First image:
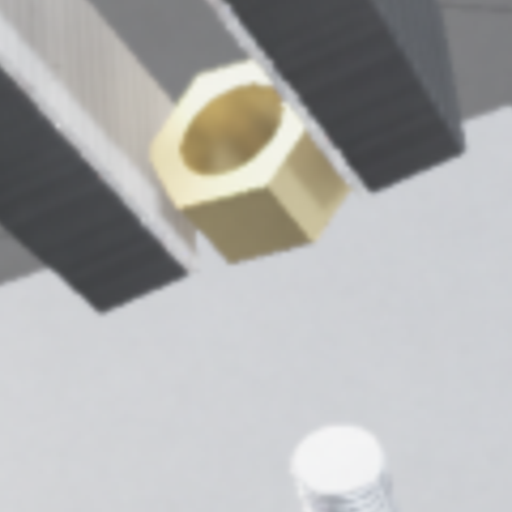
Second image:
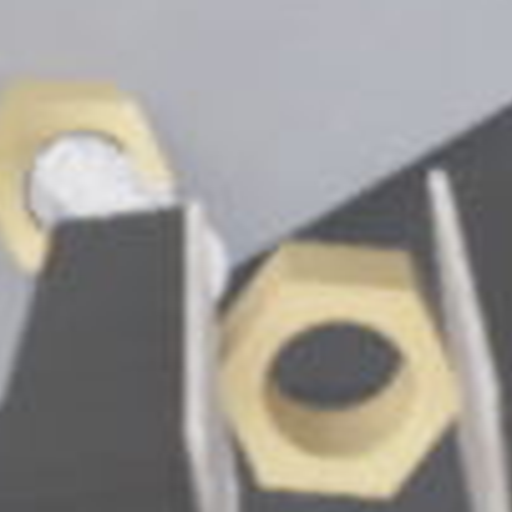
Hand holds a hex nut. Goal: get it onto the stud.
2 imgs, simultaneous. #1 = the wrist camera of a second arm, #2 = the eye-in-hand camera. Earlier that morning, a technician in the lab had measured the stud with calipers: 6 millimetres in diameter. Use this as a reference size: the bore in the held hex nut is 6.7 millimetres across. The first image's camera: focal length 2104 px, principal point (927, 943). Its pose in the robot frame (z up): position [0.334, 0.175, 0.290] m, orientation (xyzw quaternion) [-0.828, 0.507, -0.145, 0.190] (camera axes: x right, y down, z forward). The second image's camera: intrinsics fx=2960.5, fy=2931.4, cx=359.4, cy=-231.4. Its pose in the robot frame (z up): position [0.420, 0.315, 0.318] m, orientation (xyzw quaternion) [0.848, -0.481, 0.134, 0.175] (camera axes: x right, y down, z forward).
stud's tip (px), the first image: (337, 458)
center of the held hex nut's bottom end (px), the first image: (283, 193)
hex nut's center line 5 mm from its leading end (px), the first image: (233, 130)
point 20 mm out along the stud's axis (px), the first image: (266, 222)
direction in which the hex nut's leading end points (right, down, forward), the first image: [0.30, 0.38, 0.87]
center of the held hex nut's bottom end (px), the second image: (333, 343)
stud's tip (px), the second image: (175, 275)
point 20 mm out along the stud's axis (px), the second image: (326, 418)
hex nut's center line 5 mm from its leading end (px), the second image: (338, 388)
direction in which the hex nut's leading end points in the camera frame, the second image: [-0.05, -0.21, 0.98]
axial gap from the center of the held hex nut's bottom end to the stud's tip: 19.2 mm
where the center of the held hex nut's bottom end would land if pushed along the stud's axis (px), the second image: (187, 215)
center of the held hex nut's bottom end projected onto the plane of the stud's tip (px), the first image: (349, 420)

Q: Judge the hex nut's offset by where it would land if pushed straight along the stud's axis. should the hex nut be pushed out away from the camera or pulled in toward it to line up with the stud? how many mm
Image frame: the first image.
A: pulled in toward the camera, 2.9 mm

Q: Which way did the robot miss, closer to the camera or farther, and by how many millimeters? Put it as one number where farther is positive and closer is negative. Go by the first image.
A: +2.9 mm

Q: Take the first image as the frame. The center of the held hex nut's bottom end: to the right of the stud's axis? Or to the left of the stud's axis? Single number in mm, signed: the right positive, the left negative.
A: 1.4
